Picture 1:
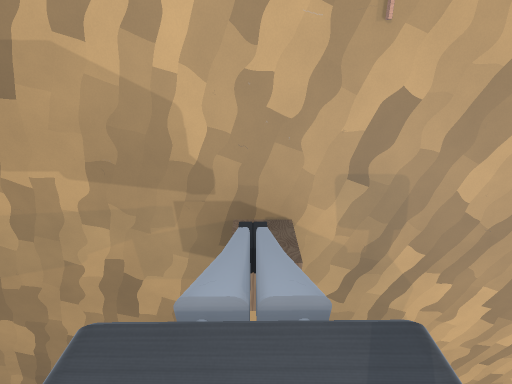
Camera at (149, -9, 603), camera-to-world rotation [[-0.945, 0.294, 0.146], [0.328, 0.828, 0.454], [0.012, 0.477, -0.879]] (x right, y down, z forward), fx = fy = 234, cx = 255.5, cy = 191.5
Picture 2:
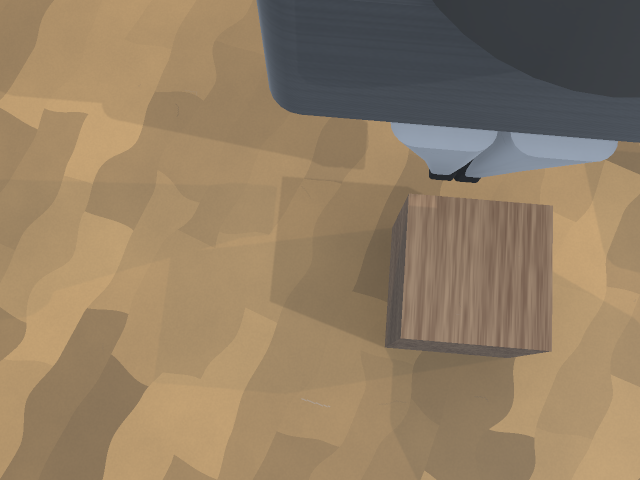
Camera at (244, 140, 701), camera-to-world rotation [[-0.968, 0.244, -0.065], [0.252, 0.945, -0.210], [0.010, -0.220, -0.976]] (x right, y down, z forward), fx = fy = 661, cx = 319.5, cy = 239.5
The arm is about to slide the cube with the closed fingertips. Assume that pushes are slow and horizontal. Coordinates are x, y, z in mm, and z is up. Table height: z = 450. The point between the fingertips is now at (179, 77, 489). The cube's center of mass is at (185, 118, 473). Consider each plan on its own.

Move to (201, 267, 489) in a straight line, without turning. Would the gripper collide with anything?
Yes

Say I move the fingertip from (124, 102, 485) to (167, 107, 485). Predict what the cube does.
It slides, and turns counterclockwise by about 10° (seen from above).

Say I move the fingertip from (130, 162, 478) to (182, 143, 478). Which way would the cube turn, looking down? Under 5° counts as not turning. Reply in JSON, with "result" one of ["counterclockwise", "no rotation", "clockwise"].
{"result": "clockwise"}

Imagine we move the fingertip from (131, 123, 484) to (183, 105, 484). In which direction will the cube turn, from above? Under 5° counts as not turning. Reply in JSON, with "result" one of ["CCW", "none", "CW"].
{"result": "CCW"}

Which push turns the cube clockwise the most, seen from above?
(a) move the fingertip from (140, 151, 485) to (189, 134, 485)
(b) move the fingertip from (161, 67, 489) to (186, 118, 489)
(a)

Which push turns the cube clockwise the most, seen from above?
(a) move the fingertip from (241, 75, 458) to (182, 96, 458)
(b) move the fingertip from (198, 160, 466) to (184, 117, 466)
(a)

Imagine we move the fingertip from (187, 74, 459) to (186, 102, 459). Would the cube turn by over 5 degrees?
No.

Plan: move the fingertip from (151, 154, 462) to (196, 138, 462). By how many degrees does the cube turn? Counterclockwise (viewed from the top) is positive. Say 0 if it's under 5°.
-50

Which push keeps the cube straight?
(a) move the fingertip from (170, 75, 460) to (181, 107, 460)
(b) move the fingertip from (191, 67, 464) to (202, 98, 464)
(a)

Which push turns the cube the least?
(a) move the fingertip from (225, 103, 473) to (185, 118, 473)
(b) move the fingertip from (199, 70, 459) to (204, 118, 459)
(a)
